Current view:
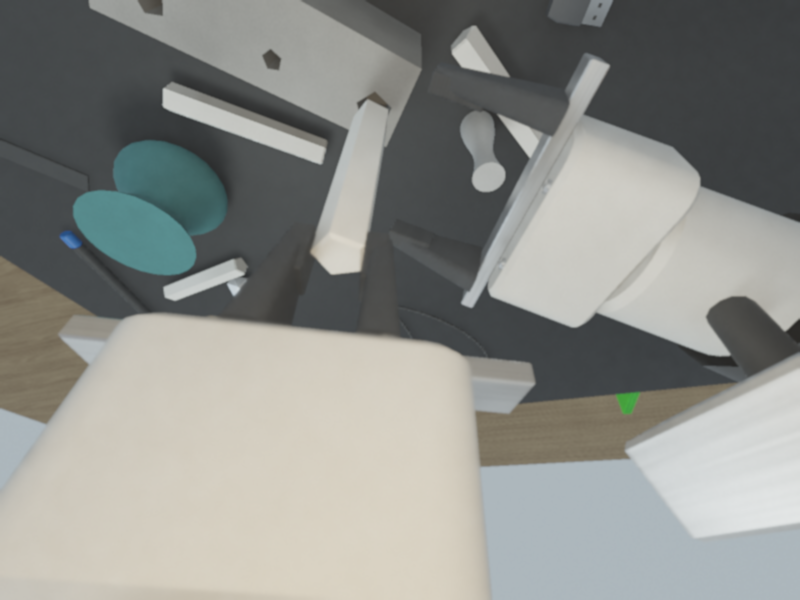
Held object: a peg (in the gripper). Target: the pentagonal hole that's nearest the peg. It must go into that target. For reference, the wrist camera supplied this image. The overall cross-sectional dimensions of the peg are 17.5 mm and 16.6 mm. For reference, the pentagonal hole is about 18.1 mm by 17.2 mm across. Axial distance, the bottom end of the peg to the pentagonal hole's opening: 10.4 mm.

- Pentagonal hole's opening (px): (373, 111)
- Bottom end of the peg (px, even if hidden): (372, 118)
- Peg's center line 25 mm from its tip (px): (367, 141)
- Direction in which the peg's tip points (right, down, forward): [0.05, -0.76, 0.65]
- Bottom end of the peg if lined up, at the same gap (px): (372, 120)
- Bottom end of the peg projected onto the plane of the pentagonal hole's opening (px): (374, 109)
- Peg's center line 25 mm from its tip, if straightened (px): (368, 142)

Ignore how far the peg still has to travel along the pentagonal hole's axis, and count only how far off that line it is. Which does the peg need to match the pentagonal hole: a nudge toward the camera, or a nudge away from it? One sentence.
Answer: It needs a nudge away from the camera.

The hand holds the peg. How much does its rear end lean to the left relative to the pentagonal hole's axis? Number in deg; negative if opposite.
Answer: 1

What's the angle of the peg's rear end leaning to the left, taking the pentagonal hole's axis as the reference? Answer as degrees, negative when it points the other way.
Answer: 1

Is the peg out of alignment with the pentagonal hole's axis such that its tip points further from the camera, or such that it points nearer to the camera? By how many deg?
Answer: 1° further

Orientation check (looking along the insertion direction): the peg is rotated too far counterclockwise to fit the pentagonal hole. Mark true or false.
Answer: True

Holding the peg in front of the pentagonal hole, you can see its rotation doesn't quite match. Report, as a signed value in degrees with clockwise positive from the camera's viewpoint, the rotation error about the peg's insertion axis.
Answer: -19 degrees
